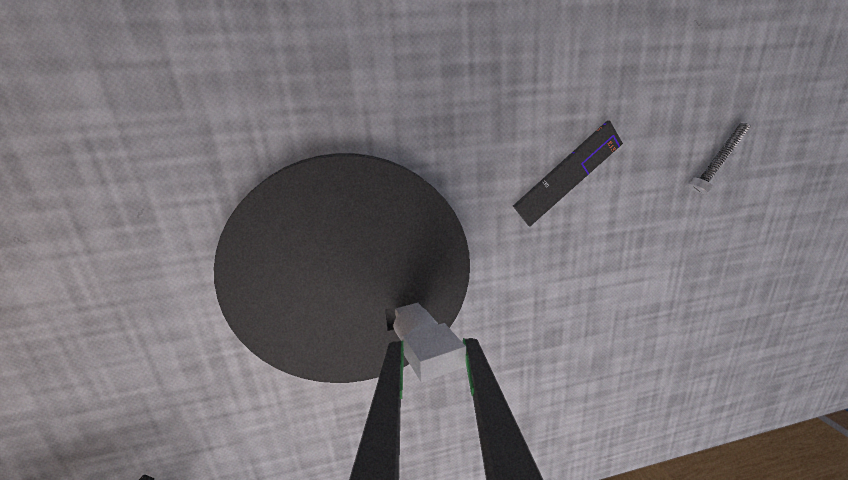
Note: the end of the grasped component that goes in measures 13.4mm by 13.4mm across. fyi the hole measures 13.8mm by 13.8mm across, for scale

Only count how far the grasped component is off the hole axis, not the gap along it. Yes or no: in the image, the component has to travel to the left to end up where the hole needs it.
Yes
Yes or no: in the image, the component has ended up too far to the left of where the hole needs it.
No
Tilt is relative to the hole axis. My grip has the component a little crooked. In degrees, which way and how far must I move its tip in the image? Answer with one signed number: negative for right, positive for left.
-12°
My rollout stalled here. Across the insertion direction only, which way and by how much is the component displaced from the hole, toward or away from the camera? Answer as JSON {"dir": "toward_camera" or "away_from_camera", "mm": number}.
{"dir": "toward_camera", "mm": 2.9}
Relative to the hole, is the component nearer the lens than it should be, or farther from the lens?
Nearer
